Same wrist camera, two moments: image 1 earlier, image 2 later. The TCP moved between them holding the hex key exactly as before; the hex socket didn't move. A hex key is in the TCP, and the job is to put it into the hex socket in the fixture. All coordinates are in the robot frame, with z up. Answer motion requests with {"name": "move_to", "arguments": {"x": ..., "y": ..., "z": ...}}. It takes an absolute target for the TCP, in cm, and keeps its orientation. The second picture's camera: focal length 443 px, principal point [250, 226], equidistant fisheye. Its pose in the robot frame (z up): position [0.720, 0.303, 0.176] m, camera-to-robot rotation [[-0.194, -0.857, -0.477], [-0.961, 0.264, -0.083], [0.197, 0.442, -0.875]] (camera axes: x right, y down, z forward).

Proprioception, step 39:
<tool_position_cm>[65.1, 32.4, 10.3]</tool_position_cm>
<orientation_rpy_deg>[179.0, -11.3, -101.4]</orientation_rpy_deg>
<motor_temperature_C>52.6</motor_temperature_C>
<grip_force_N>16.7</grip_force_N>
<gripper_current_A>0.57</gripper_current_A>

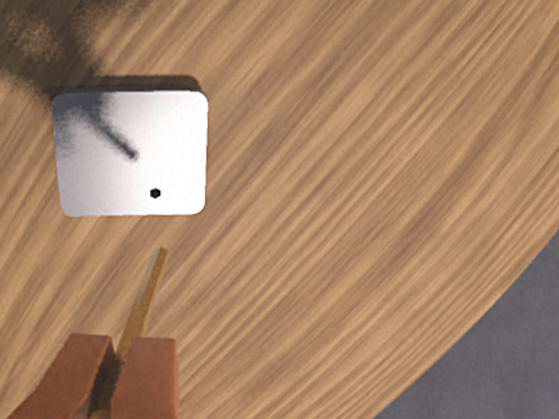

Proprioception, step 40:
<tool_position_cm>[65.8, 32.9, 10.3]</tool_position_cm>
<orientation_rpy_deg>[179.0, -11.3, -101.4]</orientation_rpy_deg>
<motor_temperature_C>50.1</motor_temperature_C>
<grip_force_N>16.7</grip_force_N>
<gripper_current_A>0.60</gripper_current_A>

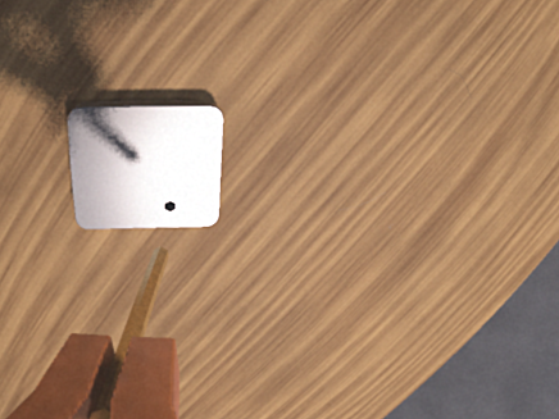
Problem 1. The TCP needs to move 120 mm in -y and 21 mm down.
{"name": "move_to", "arguments": {"x": 65.8, "y": 20.9, "z": 8.2}}
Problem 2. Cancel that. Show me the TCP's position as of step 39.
[65.1, 32.4, 10.3]
